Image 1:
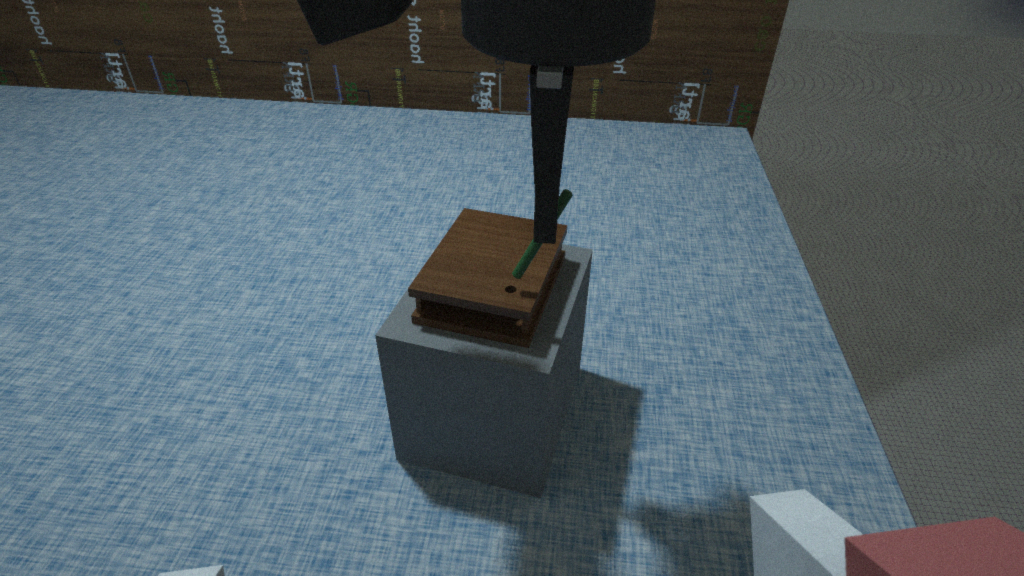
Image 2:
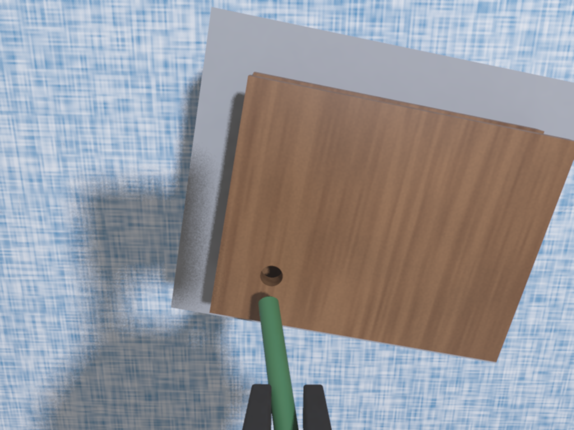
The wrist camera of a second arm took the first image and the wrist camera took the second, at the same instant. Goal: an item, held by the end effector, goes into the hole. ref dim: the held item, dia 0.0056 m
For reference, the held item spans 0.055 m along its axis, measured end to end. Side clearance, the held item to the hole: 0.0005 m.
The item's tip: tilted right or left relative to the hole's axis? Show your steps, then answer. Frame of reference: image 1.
Tip at (516, 276)
50 mm back along its center line: (563, 200)
If it were straight, that would be at (517, 194)
The difference has a component of 46.7 px right
At about 2.03 px/mm, that's 46.7 / 2.03 = 23.0 mm
Its tail end leans asin(23.0 / 50) = 27° that way, so its tip points left
Answer: Left

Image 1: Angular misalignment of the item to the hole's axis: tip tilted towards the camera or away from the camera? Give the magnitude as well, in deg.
7° towards

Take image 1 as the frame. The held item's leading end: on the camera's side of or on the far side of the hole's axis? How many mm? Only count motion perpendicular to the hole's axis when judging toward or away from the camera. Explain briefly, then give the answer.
Image 1: tip at (516, 276), hole at (510, 289)
Image 2: tip at (268, 300), hole at (271, 276)
Let g be the gap along the axis, d the offset away from image 1's camera, and s the offset to the right in image 1
s ≈ 2.8 mm
In image 1 it looks 6.9 mm out along the axis: 0.79 g + 0.62 d = 6.9
In image 2 it looks -0.4 mm across the axis (right is positive): 0.99 d + 0.17 s = -0.4
Solving: g = 9.4 mm, d = -0.9 mm
Answer: 0.9 mm to the camera's side
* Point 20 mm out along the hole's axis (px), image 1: (511, 259)
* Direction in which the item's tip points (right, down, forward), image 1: [-0.47, 0.75, 0.46]
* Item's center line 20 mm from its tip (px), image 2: (277, 367)
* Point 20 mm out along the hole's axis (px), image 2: (268, 310)
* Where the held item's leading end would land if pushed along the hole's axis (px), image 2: (269, 284)
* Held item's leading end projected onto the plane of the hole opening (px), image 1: (515, 290)

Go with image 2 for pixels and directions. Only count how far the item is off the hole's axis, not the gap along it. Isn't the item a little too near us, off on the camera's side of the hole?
No

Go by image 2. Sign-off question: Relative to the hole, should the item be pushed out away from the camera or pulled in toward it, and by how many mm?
In toward the camera, 2.9 mm
